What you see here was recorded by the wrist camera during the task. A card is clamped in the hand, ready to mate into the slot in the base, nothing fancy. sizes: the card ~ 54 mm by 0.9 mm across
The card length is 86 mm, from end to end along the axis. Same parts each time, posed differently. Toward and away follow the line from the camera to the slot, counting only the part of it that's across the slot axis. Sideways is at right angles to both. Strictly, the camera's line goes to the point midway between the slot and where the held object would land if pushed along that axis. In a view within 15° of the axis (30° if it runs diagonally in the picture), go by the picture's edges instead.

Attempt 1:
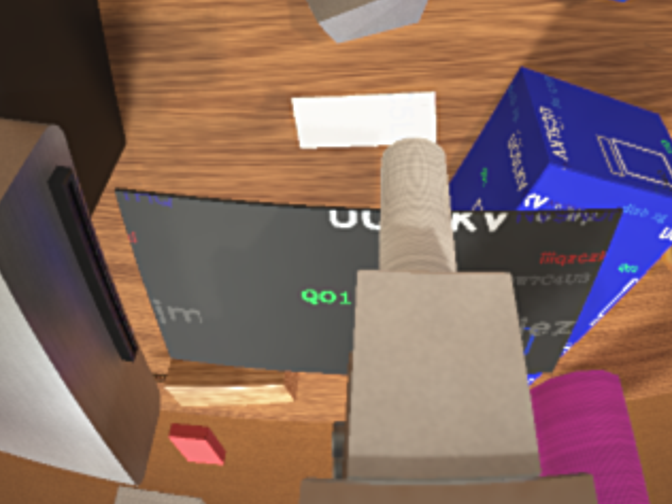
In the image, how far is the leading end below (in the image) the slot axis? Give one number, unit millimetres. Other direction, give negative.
0.0
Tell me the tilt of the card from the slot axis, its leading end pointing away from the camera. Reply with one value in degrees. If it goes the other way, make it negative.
0
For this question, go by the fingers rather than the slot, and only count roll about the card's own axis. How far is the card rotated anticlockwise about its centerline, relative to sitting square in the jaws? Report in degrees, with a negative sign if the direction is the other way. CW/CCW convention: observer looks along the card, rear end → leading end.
0
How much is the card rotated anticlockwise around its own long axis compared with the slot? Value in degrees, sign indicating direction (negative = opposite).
0
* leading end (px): x=145, y=286

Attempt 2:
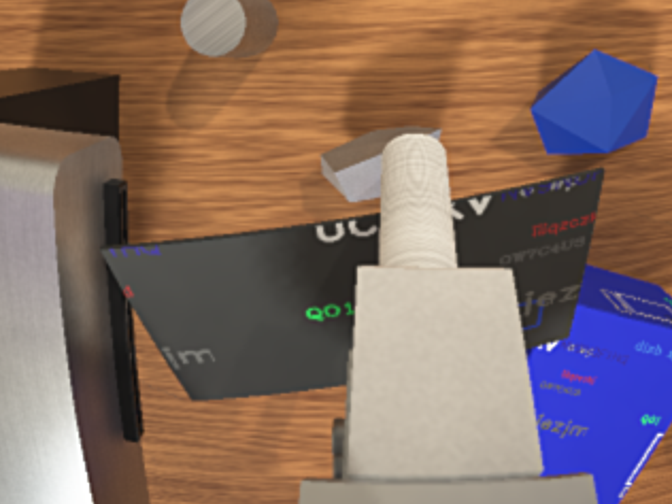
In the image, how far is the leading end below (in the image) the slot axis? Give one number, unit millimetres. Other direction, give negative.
2.2
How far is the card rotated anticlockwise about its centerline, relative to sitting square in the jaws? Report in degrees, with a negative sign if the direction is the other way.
-1
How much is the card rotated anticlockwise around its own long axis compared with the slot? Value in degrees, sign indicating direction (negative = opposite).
30
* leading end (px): x=151, y=336

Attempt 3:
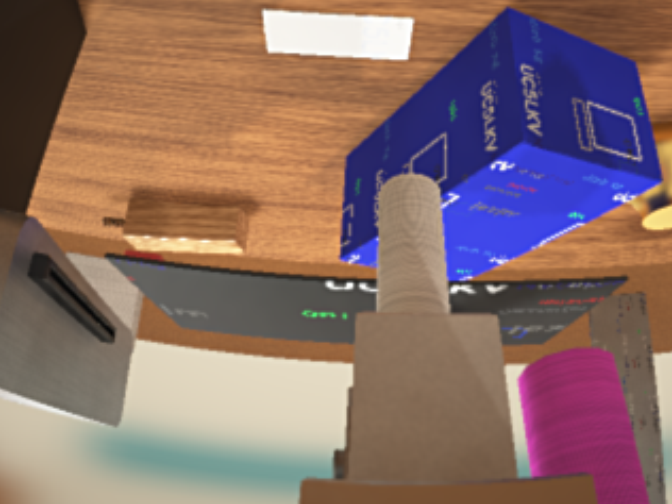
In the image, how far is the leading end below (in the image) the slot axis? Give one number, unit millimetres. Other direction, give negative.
-4.9
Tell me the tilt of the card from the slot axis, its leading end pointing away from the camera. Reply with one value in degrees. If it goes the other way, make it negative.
7
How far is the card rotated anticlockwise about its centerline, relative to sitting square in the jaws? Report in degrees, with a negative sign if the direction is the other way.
22
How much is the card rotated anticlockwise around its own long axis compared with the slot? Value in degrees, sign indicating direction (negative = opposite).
1
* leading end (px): x=149, y=297

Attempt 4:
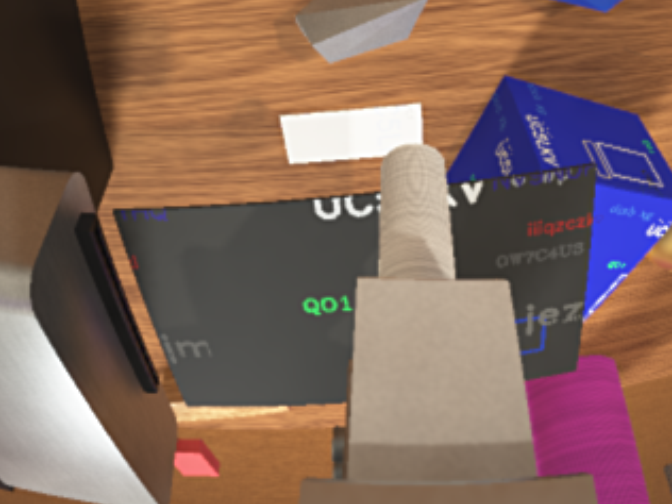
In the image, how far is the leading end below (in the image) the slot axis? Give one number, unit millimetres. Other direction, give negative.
0.0
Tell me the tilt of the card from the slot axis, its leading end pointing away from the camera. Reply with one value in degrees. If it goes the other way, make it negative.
6
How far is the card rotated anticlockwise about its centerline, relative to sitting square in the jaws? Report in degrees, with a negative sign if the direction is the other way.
-13
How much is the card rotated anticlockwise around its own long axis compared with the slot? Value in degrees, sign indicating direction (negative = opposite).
-13
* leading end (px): x=151, y=320
